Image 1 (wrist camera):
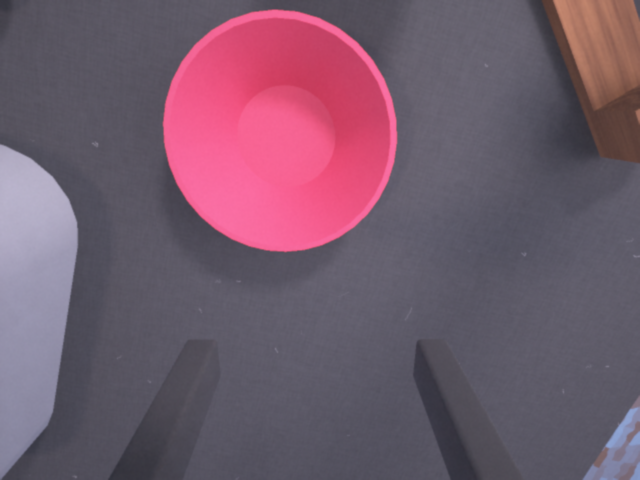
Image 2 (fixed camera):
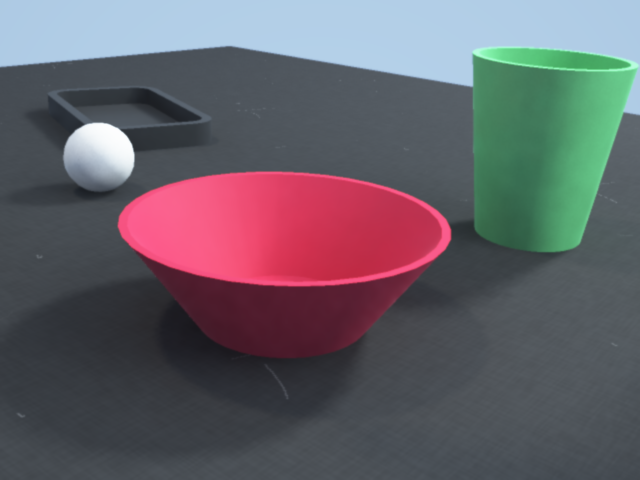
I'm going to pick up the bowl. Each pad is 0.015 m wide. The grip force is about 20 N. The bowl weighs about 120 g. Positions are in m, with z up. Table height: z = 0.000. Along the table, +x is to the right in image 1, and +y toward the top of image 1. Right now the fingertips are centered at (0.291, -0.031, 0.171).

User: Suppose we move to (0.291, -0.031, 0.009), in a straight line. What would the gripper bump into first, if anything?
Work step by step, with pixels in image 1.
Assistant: Path of the gripper's tip: (317, 357) to (317, 219)
Height above the table: 0.171 m to 0.009 m
After 0.127 m, a finger hits the bowl at (255, 243).
Answer: The bowl

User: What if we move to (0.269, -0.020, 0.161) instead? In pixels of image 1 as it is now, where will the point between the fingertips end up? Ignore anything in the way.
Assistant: (251, 313)
